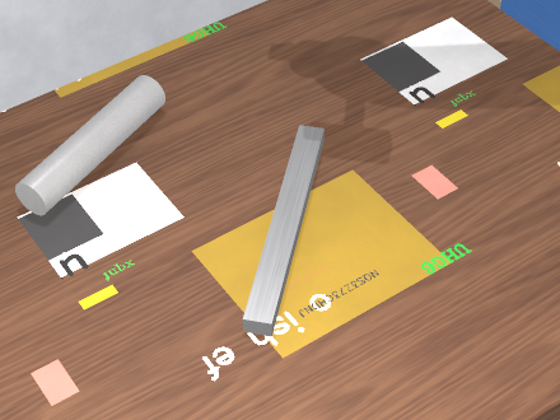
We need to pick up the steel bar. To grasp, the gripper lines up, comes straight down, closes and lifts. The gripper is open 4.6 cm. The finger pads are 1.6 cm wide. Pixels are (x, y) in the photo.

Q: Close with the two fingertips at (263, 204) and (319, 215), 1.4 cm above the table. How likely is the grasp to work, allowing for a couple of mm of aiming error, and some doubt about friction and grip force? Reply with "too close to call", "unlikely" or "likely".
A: too close to call
